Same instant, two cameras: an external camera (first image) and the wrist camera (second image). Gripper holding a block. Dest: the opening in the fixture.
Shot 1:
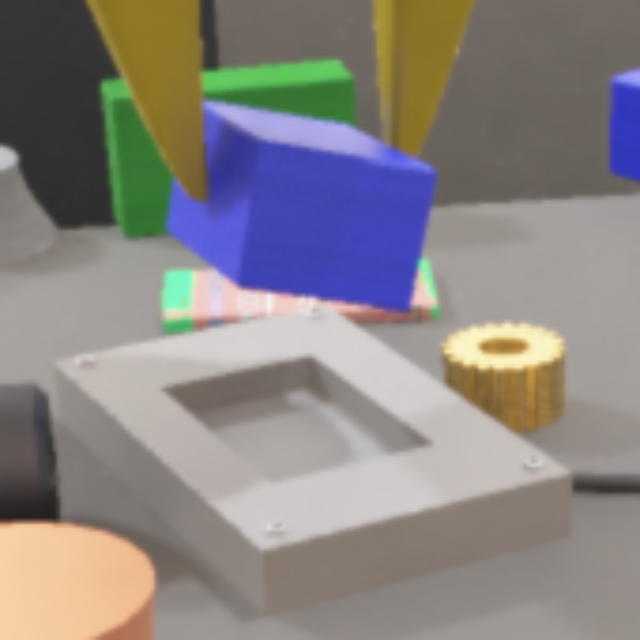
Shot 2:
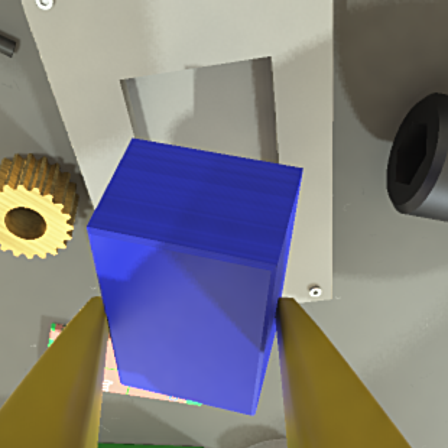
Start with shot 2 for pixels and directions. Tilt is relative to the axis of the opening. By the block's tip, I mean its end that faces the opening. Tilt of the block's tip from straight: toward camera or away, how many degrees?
Toward, 6°
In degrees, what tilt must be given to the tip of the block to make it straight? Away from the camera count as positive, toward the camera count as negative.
+6°
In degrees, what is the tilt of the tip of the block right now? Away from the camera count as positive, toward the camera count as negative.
-6°
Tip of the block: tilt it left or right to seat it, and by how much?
Left by 16°
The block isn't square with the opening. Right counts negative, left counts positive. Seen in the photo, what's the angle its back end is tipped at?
16°
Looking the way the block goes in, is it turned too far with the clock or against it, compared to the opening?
With it
